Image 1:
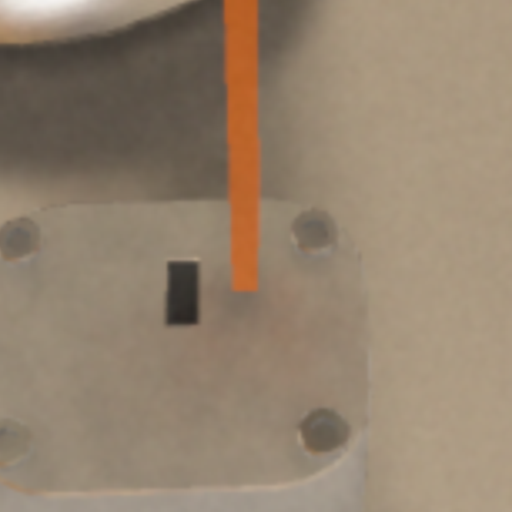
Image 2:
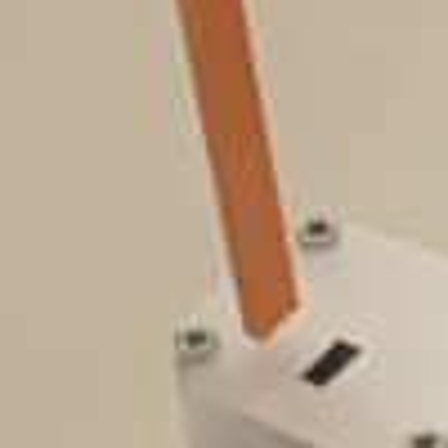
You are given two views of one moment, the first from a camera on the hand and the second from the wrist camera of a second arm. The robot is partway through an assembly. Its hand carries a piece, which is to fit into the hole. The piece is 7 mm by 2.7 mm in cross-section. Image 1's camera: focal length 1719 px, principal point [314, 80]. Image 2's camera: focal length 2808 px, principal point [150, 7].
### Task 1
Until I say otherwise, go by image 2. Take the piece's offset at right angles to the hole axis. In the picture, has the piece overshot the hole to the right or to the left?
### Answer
It has overshot to the left.
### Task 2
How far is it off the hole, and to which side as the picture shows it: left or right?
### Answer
6.0 mm to the left
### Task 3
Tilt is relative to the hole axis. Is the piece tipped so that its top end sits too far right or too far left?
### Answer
left
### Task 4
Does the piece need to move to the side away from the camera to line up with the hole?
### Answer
No
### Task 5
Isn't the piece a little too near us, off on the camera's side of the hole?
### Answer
No
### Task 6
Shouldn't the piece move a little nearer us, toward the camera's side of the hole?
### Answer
Yes
